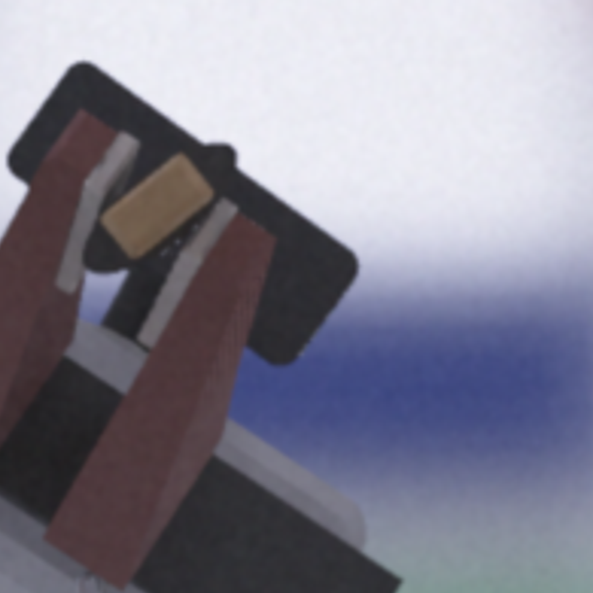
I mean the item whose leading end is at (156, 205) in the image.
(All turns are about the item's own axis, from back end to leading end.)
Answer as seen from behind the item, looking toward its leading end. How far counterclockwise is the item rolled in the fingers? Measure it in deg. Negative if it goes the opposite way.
18
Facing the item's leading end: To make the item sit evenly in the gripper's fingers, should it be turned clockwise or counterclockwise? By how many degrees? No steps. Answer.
Counterclockwise, 18 degrees
